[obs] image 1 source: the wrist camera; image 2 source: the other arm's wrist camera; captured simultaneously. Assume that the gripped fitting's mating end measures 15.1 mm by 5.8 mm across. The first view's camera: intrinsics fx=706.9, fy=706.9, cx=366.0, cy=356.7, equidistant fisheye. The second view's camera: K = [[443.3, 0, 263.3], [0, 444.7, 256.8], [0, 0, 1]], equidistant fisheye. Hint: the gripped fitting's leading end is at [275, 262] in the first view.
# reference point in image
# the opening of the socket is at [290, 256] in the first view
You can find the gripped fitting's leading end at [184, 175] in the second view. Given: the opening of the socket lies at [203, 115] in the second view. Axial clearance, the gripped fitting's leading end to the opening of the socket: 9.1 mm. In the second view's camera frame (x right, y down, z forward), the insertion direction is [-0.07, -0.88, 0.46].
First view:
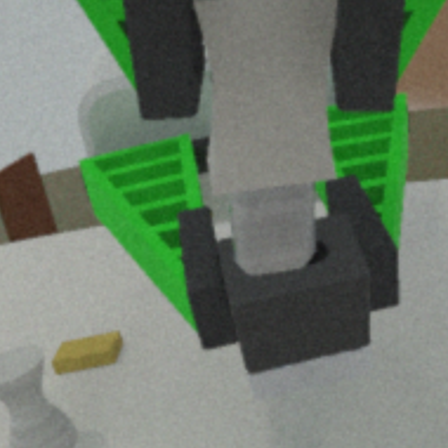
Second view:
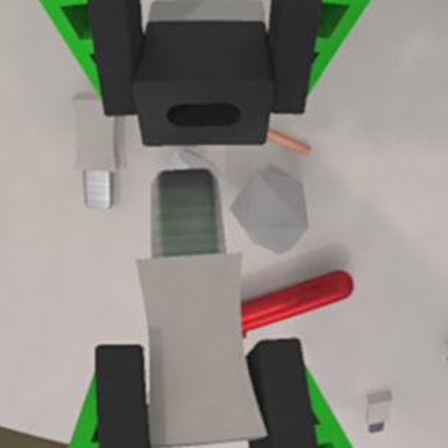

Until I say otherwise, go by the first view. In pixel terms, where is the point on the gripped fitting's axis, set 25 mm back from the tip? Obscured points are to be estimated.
[270, 156]

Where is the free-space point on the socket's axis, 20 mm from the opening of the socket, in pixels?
[281, 181]

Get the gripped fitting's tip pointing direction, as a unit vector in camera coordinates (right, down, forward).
[-0.06, 0.60, 0.80]

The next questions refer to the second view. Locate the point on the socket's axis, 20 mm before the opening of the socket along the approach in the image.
[202, 188]

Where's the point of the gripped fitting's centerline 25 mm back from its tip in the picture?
[190, 279]

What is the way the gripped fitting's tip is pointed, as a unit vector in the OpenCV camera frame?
[-0.14, -0.89, 0.44]

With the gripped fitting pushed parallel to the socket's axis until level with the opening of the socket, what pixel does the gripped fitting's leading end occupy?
[185, 145]

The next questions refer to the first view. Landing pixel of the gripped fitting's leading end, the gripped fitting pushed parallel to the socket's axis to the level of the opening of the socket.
[279, 294]

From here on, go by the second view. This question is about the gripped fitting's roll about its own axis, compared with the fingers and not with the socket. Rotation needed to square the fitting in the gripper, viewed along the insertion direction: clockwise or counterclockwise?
Clockwise

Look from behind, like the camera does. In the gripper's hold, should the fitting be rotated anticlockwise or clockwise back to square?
It should be rotated clockwise by 8.7 degrees.

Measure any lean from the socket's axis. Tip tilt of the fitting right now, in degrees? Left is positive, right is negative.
+4.0°

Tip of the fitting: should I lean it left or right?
Right.

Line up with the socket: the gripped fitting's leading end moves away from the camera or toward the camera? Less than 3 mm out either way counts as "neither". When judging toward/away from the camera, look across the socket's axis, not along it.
toward

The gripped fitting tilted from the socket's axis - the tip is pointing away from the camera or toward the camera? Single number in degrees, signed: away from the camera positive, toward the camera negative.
-0.7

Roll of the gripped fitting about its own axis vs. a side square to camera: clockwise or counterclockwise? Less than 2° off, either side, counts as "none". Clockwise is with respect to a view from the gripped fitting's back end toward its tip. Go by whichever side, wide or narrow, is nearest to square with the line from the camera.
none
